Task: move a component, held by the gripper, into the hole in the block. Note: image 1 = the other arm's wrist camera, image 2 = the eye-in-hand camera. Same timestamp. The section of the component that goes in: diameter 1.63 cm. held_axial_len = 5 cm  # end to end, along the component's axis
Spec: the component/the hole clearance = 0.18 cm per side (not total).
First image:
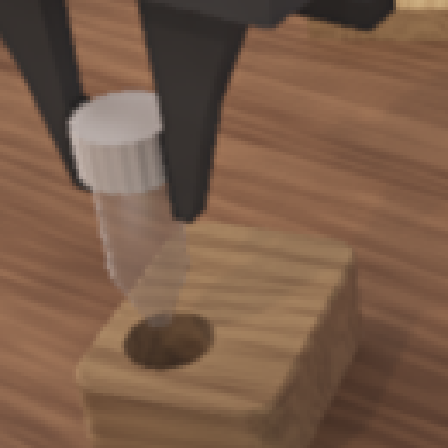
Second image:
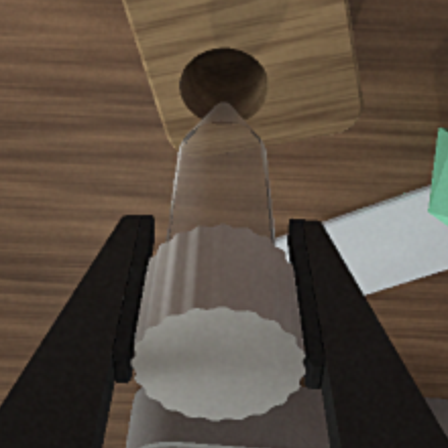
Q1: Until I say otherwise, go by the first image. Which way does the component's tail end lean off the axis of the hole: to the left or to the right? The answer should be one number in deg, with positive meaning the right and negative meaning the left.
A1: -0.1
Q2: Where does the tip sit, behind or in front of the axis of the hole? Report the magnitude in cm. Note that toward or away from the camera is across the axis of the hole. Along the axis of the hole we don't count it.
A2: 0.1 cm in front
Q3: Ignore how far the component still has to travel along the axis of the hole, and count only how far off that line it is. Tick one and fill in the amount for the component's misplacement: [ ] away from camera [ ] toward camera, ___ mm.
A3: Toward camera, 1 mm
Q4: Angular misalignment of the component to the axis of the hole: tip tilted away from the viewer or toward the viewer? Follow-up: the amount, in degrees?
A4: 0.2° away
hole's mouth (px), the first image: (169, 339)
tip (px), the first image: (160, 322)
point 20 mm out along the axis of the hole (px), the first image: (156, 264)
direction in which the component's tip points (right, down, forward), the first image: [0.06, 0.81, 0.58]
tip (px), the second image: (223, 110)
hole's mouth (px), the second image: (224, 87)
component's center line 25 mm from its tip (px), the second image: (221, 200)
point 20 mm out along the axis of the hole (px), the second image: (223, 146)
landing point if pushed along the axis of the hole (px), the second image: (223, 94)
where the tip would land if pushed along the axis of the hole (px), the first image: (164, 344)
